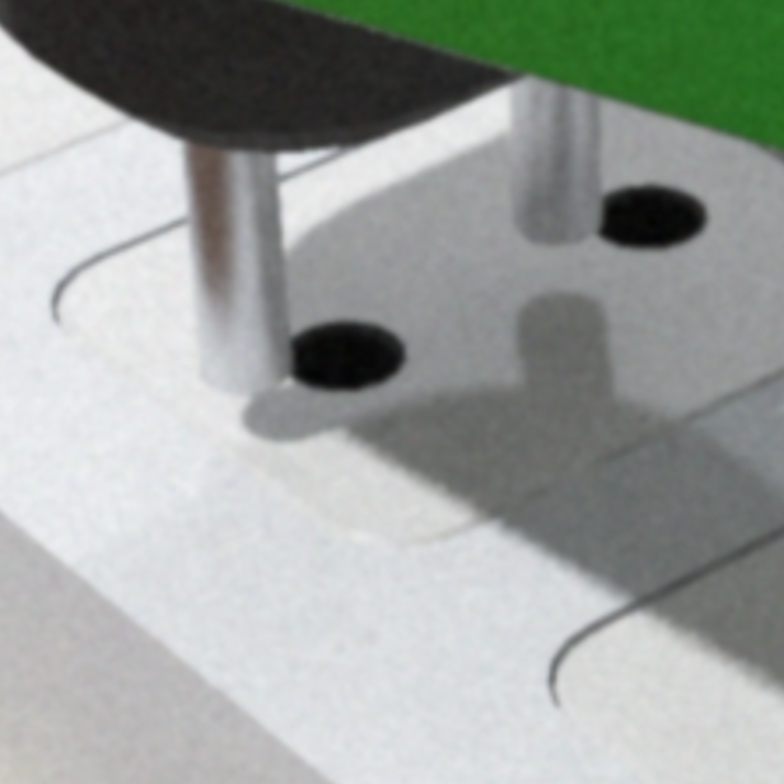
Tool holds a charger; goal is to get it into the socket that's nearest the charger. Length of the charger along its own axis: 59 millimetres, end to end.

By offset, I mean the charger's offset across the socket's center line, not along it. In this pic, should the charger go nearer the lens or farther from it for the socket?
Farther

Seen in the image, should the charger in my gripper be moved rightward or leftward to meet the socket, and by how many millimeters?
Rightward, 5 mm

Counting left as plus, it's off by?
5 mm

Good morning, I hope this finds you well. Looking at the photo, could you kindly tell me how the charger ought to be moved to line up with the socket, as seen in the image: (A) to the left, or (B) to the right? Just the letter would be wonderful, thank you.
B
